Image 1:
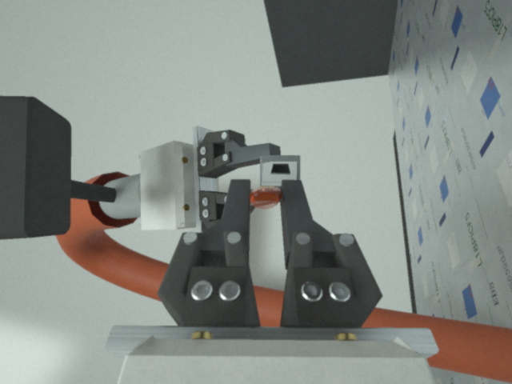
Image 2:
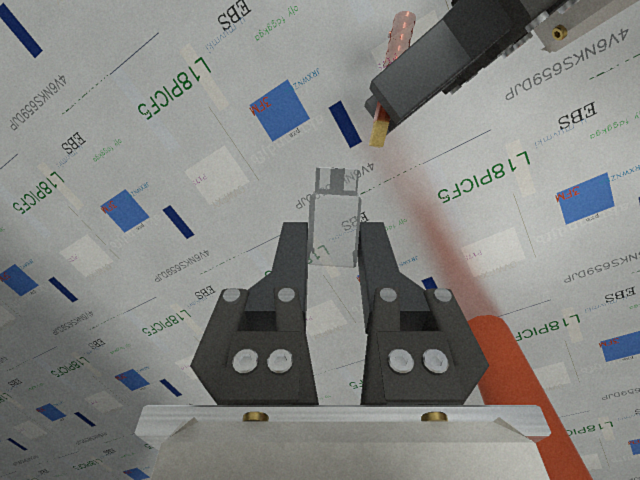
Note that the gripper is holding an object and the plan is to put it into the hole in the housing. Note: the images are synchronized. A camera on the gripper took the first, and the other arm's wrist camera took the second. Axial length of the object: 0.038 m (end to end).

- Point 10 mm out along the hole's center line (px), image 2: x=339, y=138
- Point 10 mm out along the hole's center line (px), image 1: x=281, y=165
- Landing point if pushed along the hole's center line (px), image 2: x=373, y=170
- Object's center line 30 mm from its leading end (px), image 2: x=398, y=45
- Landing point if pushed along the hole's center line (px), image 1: x=267, y=190

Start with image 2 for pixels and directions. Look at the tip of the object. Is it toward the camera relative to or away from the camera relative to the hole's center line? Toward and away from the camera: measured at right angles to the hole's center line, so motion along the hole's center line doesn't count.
Toward

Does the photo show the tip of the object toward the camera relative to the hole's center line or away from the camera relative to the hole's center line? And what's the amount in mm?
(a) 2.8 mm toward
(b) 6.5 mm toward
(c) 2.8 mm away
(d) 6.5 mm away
b
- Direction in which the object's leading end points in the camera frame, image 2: [-0.19, 0.95, 0.24]
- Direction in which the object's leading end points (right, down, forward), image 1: [0.06, -0.10, 0.99]
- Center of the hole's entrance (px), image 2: x=338, y=168
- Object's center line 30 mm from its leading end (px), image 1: x=265, y=197
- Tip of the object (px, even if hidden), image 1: x=266, y=190
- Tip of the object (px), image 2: x=375, y=146

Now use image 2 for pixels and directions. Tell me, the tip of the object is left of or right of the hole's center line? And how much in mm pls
Right, 12.0 mm

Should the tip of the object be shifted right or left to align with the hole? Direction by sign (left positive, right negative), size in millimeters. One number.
12.0
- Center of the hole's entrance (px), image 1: x=280, y=168
